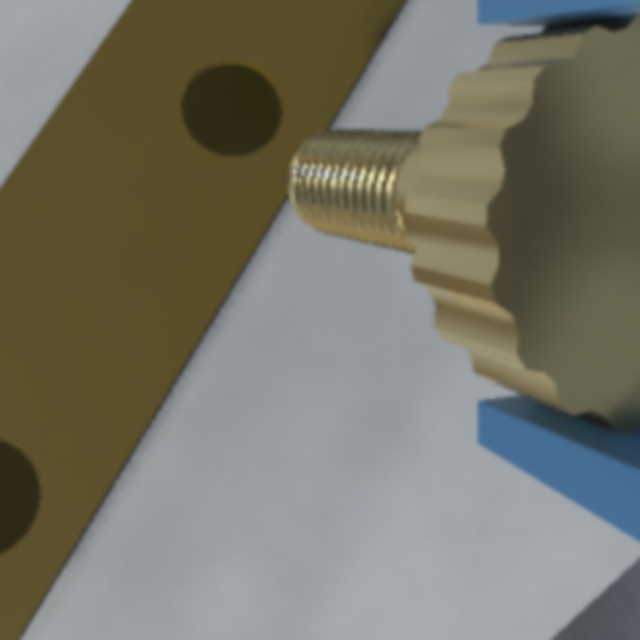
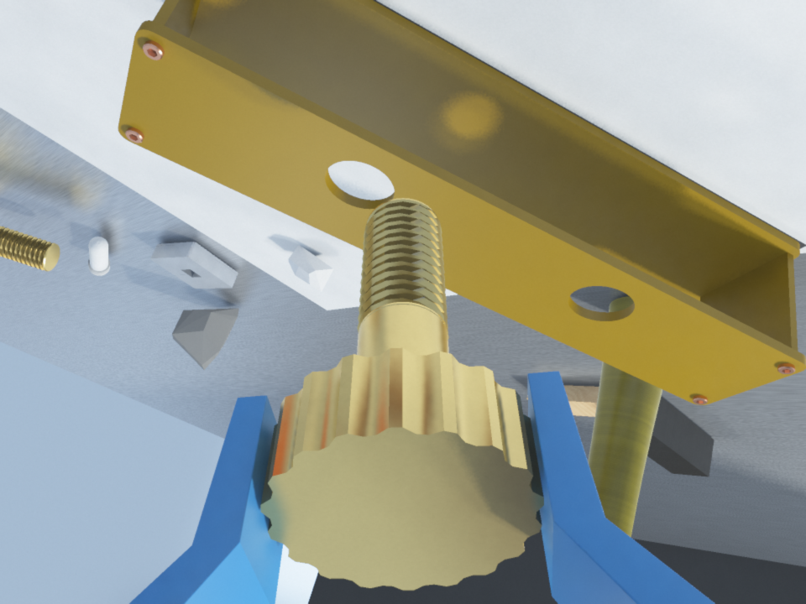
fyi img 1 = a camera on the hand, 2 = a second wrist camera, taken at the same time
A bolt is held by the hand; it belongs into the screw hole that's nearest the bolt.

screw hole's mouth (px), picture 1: (232, 106)
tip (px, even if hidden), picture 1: (334, 181)
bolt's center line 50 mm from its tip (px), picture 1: (485, 200)
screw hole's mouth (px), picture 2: (359, 185)
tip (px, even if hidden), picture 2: (402, 228)
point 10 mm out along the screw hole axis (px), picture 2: (350, 211)
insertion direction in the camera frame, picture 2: [0.23, -0.84, 0.50]
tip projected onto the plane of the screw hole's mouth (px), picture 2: (424, 153)
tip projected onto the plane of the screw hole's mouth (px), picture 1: (314, 207)
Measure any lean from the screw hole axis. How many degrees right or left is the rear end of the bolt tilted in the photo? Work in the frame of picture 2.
8° right.
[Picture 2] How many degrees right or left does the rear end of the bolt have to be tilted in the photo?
8° left.
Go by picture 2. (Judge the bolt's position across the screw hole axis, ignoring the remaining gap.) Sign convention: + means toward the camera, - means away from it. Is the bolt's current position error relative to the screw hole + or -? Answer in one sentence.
The error is +.
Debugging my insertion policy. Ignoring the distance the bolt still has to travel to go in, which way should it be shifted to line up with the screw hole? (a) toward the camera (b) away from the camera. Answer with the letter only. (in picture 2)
b
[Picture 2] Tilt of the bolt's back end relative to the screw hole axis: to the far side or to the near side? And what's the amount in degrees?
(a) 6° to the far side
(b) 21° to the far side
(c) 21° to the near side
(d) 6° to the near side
c
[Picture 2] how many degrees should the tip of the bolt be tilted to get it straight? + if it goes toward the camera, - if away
+21°
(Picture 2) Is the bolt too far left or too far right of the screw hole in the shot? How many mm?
Right, 15.0 mm
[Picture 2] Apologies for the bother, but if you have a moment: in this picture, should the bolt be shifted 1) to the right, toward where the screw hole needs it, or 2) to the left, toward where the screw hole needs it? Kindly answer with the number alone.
2
